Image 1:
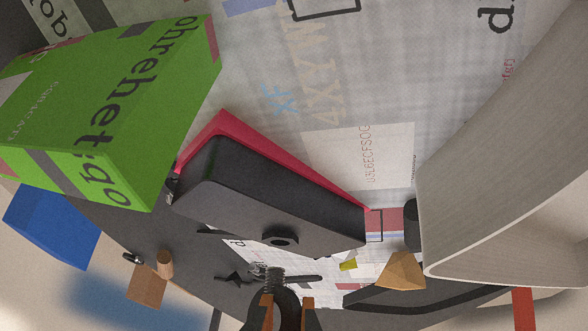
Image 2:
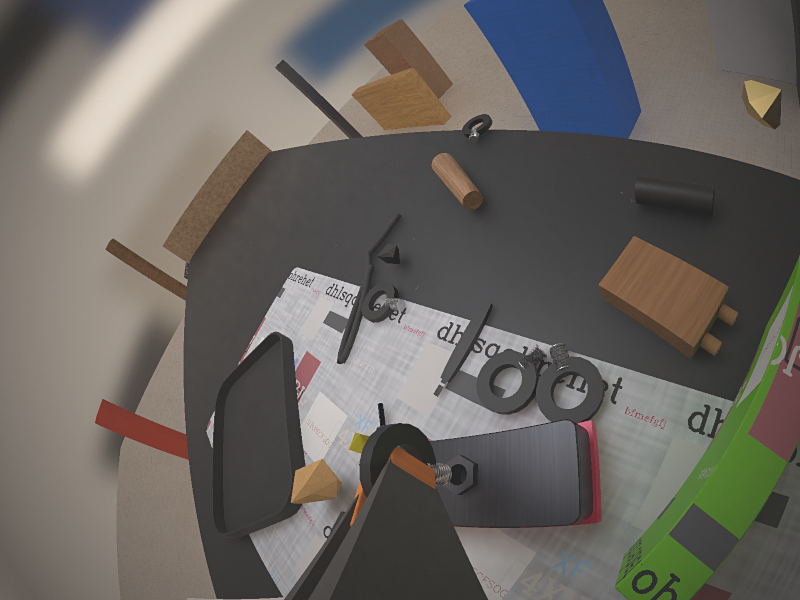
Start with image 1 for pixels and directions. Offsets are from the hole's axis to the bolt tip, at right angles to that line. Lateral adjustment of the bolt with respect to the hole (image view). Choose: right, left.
Right
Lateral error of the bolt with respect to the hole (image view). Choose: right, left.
Left
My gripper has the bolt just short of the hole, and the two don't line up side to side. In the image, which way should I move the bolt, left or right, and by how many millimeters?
Right, 1.2 mm
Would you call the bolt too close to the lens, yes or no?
Yes
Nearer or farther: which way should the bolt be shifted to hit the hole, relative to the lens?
Farther
